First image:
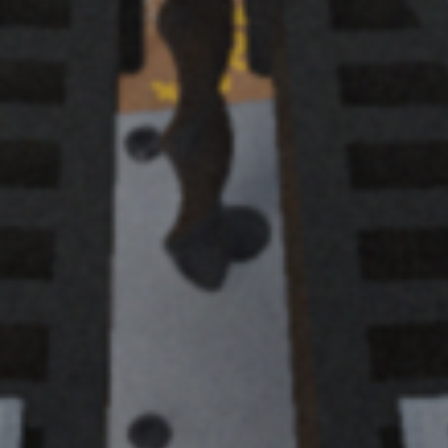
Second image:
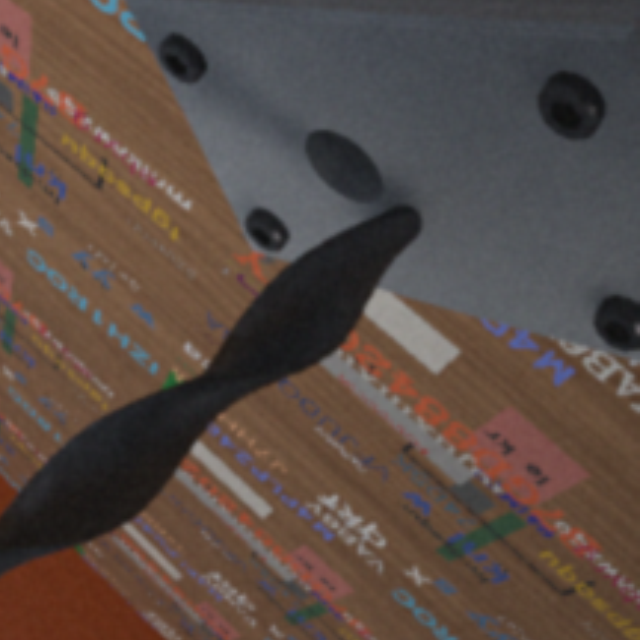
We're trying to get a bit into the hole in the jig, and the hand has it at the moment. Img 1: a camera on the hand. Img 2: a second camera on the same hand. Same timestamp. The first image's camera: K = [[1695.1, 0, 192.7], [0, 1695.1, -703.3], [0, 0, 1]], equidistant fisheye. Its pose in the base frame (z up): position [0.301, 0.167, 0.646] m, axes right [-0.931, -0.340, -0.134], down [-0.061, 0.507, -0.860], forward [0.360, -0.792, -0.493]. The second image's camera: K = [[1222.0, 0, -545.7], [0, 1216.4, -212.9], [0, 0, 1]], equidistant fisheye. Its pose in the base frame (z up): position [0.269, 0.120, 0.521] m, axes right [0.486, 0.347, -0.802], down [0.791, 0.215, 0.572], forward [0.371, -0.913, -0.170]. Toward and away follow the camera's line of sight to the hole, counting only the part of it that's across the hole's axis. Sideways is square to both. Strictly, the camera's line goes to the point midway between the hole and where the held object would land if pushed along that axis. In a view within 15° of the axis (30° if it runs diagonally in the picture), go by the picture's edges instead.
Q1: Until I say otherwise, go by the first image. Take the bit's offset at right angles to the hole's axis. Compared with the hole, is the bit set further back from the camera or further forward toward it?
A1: Further forward
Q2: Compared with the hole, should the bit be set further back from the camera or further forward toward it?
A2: Further back
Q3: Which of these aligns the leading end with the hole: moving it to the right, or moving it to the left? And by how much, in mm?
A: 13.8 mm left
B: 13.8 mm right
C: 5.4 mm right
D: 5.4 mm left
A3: C
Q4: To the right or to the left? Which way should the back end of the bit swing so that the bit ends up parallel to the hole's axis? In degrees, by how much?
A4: Left, 8°
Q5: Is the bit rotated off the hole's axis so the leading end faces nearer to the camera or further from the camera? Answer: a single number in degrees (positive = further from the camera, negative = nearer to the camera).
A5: -3
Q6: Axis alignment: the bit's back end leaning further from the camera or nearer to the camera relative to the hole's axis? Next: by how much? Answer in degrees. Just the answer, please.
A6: Further, 3°
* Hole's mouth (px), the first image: (236, 234)
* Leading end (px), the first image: (196, 269)
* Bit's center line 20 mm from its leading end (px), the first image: (196, 169)
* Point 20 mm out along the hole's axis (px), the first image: (214, 146)
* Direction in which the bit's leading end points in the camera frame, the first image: [0.00, 0.91, 0.42]
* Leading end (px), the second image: (397, 227)
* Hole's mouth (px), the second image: (343, 167)
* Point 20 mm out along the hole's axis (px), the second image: (182, 356)
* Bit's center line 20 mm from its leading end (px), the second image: (211, 394)
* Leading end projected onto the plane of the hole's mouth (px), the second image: (404, 217)
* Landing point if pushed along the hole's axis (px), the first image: (198, 274)
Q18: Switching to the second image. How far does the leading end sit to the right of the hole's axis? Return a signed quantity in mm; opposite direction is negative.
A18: 6.6
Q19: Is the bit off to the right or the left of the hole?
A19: It's off to the right.
